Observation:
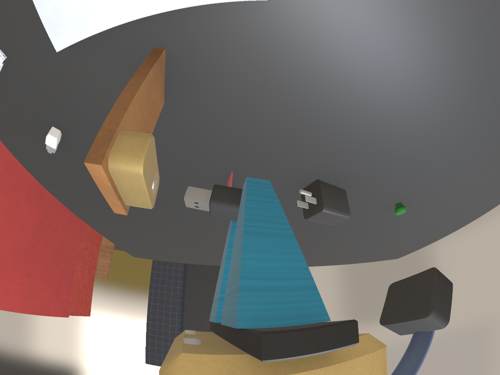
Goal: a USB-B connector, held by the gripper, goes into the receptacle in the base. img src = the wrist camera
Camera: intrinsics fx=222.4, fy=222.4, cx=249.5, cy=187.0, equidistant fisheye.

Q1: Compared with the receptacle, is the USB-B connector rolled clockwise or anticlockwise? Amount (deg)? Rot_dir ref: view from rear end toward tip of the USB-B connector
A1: 2.9° clockwise

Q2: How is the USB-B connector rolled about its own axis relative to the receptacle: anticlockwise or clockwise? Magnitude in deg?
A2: 2.9° clockwise

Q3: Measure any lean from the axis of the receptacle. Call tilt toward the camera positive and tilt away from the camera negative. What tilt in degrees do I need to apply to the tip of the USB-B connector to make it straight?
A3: +11.2°

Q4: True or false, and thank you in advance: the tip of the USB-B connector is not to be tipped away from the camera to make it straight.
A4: True

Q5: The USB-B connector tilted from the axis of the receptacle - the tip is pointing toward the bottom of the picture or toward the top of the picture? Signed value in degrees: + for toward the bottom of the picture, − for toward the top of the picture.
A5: -2.8

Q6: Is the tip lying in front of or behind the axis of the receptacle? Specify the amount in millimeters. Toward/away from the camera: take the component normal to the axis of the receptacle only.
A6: Can't tell exactly from this view: probably between 5.0 mm in front and 5.0 mm behind. A closer look or another angle would help.
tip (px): [186, 195]
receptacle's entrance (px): [154, 184]
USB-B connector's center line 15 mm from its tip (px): [218, 201]
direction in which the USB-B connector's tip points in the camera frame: [-0.98, -0.18, -0.03]
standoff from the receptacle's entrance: 16.2 mm
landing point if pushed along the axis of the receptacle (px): [152, 191]
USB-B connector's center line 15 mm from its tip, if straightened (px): [218, 200]
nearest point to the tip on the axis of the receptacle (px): [187, 188]
